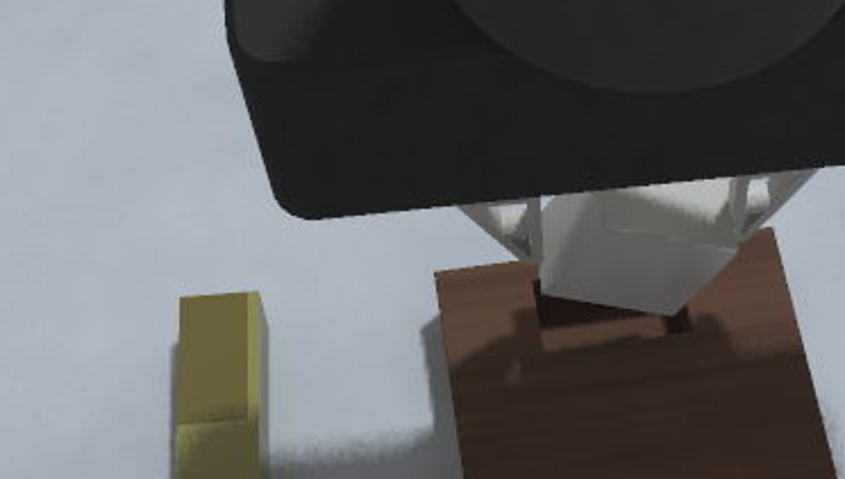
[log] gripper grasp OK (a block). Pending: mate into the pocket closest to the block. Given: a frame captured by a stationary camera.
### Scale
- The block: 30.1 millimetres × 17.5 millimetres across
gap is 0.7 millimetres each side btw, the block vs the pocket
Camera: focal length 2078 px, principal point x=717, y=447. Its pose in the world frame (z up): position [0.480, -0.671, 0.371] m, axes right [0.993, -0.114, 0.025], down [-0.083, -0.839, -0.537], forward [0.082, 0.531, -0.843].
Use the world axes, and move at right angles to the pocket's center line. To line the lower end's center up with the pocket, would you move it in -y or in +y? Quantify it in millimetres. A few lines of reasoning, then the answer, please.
Move right ≈ 1.5 mm, along [1.00, -0.06, 0.00]
Move away from the camera ≈ 1.3 mm, along [0.06, 1.00, 0.00]
y: 1.5 × -0.06 + 1.3 × 1.0 = 1.2 mm
Final answer: 1.2 mm +y

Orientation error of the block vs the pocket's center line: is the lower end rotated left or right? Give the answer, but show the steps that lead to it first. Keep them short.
Lower end at x=603, y=269
20 mm back along its center line: x=648, y=221
If it were straight, that would be at x=601, y=207
The difference has a component of 47.4 px right
At about 5.06 px/mm, that's 47.4 / 5.06 = 9.4 mm
Its rear end leans asin(9.4 / 20) = 28° that way, so its lower end points left
Final answer: Left

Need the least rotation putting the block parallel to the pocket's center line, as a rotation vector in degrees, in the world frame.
[-7, -28, 0]

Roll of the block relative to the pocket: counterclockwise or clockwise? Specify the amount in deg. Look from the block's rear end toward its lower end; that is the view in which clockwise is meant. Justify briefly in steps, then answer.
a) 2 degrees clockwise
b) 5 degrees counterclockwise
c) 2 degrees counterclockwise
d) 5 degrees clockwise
Across its lower end, its midline runs from x=539, y=257 to x=665, y=280
Matched to the pocket, that would run from x=539, y=260 to x=664, y=278
So it's rolled about 2° clockwise
Final answer: a

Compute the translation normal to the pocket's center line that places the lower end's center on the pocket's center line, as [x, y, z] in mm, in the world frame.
[1.6, 1.2, 0.0]

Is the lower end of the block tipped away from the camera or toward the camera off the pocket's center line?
Away
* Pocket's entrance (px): x=611, y=305
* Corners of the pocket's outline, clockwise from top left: x=531, y=280, x=677, y=260, x=692, y=331, x=544, y=352
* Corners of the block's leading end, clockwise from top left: x=535, y=222, x=660, y=246, x=669, y=314, x=542, y=293
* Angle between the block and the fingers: 27 degrees
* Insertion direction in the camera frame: [-0.02, 0.54, 0.84]
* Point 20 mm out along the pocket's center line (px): x=609, y=247
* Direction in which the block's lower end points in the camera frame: [-0.49, 0.41, 0.76]
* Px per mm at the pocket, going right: 4.7
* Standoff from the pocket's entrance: 14.5 mm
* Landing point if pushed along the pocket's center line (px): x=604, y=311
